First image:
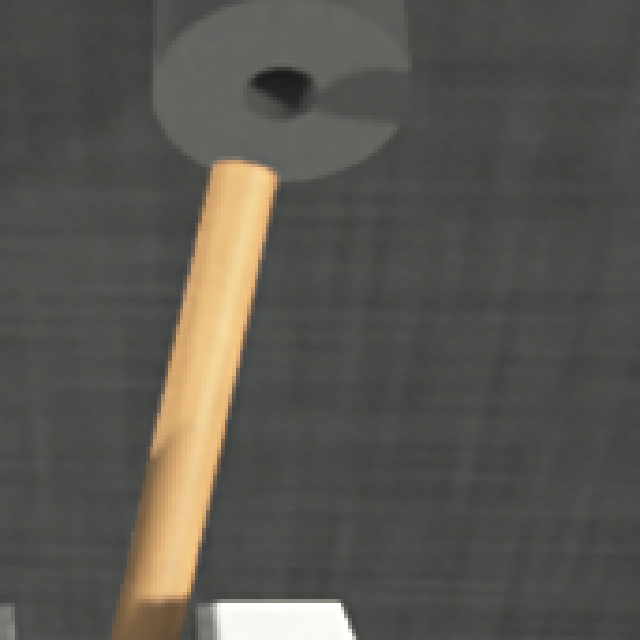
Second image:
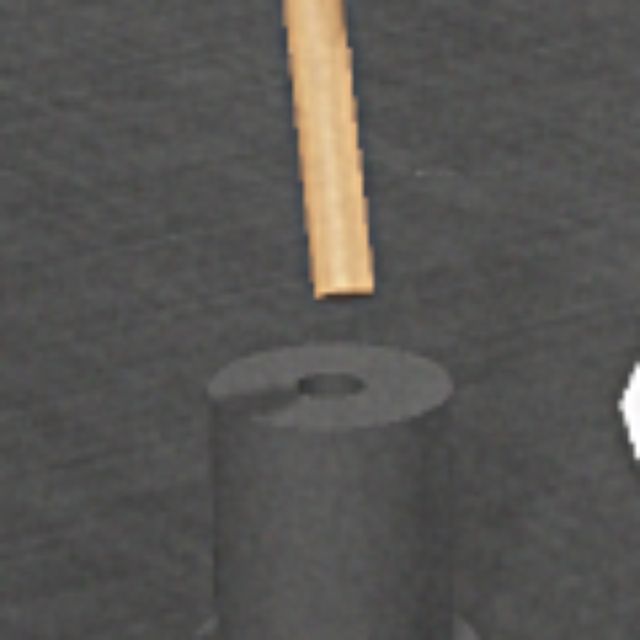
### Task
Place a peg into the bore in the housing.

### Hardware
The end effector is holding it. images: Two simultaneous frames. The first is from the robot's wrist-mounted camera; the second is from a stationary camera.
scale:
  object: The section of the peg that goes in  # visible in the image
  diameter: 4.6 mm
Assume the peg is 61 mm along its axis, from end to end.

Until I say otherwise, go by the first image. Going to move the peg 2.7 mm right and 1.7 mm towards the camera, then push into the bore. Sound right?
Not yet. Tilt the peg's rear end 12° right and 27° towards the camera, pivoting on its leading end. Then make that move, and push it straight in.
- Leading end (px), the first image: (244, 172)
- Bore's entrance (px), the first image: (281, 94)
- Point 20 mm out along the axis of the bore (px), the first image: (287, 301)
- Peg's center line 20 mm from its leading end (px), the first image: (187, 439)
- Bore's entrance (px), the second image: (330, 385)
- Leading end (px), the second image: (344, 295)
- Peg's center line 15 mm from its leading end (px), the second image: (324, 107)
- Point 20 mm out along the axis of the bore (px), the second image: (325, 138)
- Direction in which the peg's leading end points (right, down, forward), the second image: [0.09, 0.98, -0.15]
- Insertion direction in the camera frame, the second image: [0.04, 0.93, 0.36]
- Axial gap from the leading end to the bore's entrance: 6.3 mm
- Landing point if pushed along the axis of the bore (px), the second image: (345, 371)
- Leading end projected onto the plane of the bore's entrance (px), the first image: (244, 111)

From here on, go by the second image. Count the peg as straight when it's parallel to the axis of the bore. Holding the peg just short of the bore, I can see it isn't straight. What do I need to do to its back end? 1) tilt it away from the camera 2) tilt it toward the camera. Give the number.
2
